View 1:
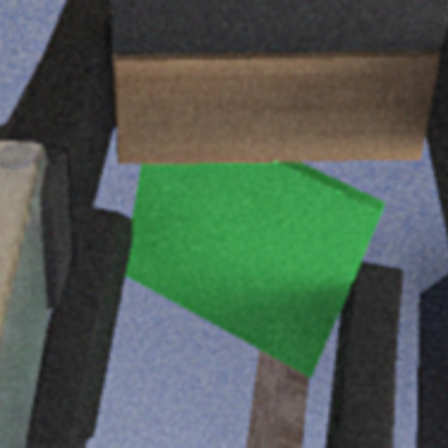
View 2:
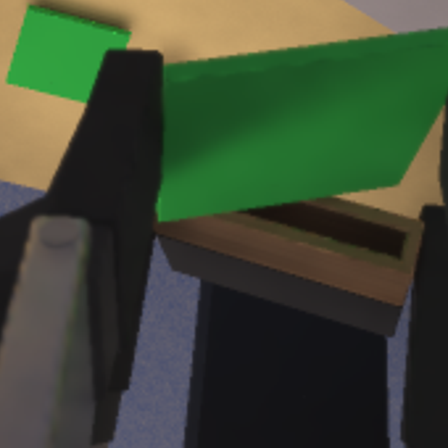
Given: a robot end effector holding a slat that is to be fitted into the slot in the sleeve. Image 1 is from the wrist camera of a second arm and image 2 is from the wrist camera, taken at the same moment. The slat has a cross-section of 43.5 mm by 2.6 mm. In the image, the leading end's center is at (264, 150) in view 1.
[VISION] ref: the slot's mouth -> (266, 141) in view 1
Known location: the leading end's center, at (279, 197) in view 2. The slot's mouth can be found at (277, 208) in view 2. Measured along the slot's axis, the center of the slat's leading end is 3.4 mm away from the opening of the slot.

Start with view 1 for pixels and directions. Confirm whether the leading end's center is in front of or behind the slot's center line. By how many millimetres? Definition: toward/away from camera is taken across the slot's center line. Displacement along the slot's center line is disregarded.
behind, 1 mm
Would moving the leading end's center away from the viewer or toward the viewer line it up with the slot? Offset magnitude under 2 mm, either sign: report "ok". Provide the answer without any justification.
ok
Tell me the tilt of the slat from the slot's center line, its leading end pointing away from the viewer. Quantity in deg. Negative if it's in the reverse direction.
-4
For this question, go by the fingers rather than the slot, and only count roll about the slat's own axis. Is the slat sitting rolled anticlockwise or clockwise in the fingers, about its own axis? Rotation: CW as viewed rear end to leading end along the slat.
anticlockwise
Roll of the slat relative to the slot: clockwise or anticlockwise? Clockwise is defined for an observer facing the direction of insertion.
anticlockwise
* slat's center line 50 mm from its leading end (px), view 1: (220, 305)
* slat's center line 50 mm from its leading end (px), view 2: (319, 69)
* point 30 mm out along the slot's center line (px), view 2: (271, 150)
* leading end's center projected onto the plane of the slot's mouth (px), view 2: (279, 202)
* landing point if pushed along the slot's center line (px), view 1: (265, 136)
